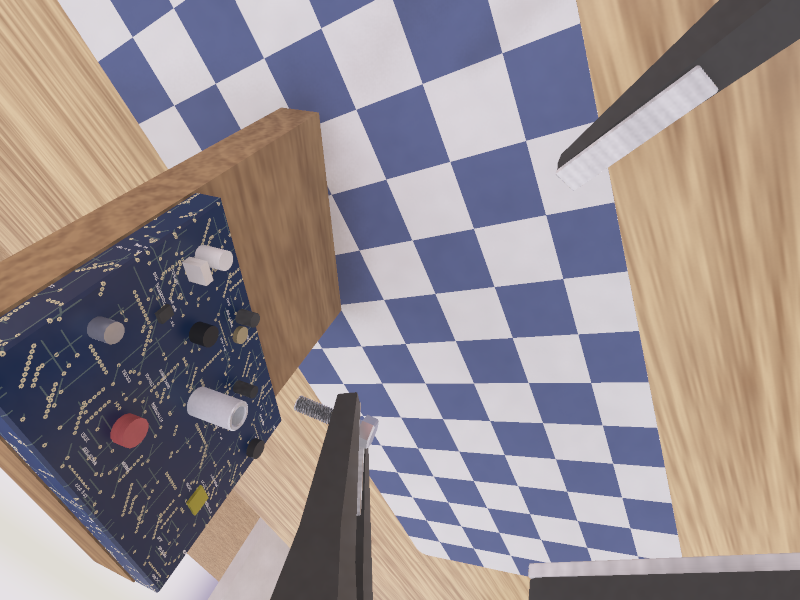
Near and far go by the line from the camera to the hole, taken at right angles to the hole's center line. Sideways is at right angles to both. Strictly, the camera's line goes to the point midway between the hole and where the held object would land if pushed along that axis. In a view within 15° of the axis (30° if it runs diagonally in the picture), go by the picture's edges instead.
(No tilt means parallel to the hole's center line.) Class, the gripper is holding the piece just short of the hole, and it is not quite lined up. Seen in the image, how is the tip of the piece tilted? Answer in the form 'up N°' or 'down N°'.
up 3°
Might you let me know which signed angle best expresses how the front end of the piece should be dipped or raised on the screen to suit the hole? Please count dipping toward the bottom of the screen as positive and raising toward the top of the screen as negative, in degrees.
+3°
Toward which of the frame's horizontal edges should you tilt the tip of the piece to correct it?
Toward the bottom edge
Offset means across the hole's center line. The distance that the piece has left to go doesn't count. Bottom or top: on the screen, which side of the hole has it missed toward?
top
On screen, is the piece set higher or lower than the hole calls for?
higher
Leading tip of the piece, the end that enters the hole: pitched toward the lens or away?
Toward the lens
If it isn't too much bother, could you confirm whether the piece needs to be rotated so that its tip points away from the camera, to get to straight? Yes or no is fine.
Yes
